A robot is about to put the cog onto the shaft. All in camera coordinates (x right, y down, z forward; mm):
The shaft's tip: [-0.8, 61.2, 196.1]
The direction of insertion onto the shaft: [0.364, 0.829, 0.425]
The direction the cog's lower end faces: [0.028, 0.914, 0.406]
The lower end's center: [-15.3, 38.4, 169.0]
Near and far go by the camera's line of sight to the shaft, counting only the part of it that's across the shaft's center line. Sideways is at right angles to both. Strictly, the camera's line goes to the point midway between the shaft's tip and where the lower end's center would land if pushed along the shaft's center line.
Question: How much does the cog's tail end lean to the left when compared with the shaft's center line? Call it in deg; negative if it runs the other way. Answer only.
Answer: -20

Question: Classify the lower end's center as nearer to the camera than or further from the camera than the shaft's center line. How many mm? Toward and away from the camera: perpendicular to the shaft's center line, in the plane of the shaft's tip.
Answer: nearer, 12.1 mm

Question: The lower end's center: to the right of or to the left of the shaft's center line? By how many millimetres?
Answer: left, 6.5 mm
